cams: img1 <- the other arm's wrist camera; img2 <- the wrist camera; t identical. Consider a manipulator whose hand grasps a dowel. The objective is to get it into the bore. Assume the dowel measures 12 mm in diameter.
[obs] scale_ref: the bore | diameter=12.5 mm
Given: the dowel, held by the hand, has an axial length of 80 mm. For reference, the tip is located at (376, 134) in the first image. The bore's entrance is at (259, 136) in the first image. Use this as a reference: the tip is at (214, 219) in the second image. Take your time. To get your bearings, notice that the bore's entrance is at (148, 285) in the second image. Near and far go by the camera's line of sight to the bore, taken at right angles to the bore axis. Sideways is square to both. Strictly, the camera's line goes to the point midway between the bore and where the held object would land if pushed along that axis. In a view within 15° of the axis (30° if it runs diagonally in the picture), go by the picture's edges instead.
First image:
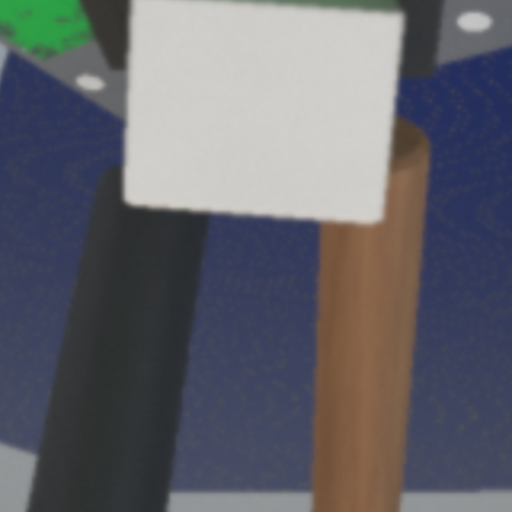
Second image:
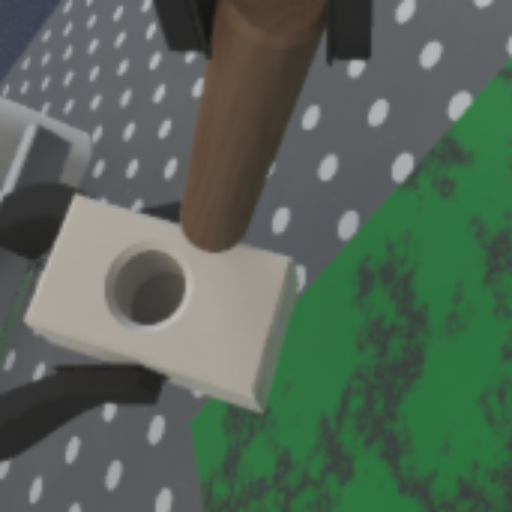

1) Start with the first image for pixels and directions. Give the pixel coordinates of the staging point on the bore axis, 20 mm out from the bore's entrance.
(247, 305)

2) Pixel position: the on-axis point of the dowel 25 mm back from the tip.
(367, 306)

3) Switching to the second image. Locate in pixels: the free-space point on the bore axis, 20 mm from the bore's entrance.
(126, 253)

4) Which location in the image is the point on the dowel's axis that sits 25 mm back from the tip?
(227, 170)

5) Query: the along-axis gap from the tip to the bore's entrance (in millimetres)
2 mm

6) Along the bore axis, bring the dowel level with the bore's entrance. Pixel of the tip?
(215, 222)

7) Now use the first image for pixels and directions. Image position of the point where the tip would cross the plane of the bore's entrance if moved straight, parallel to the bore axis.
(378, 118)

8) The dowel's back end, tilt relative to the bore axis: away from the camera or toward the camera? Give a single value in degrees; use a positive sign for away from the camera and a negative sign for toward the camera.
11

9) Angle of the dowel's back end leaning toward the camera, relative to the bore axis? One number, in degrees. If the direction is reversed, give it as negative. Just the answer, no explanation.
-11

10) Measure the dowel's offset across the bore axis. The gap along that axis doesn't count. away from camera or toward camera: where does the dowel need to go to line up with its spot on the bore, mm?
toward camera, 8 mm

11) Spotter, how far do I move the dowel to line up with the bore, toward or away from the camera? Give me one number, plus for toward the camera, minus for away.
+8 mm

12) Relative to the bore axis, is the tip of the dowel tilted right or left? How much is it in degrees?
left, 3°

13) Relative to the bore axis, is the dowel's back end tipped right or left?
right

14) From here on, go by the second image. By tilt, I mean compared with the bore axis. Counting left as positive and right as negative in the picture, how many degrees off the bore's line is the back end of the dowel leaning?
-10°

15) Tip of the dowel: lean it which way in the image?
Right
